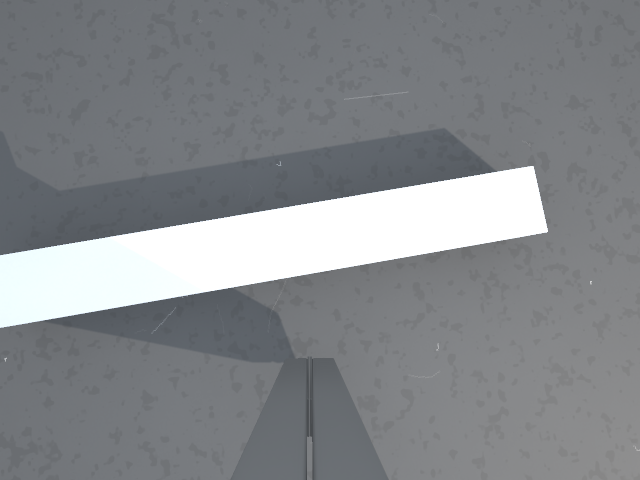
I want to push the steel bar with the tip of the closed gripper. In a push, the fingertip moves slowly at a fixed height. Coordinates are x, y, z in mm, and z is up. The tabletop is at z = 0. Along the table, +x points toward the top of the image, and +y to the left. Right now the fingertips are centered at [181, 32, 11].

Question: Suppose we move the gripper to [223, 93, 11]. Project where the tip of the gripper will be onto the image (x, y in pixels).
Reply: [132, 249]

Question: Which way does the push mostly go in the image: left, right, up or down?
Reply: left

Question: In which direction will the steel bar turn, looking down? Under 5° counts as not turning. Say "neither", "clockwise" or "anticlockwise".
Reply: clockwise
